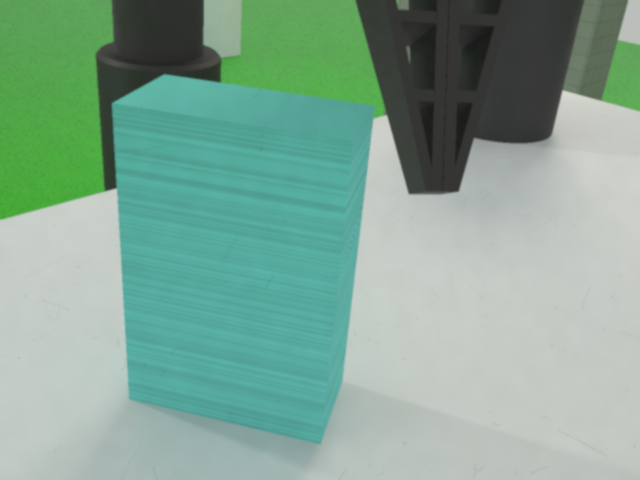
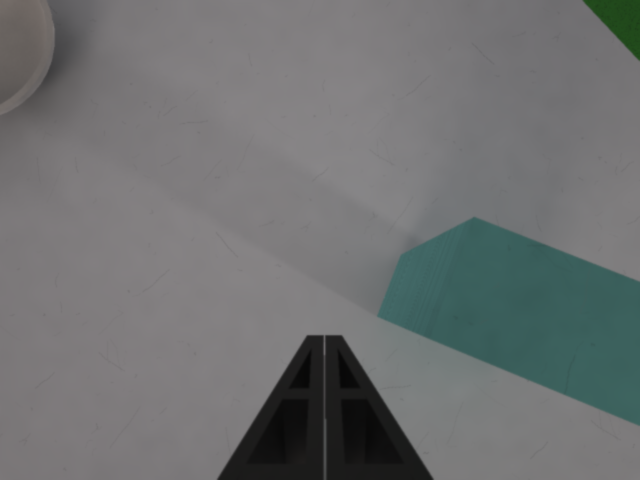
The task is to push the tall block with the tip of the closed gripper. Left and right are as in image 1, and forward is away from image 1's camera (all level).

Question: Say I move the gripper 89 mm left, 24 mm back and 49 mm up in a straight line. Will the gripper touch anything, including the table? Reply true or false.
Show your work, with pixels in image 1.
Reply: Path of the gripper's tip: (432, 193) to (111, 18)
Height above the table: 64 mm to 114 mm
After 22 mm, a finger hits the tall block at (366, 158).
Answer: true
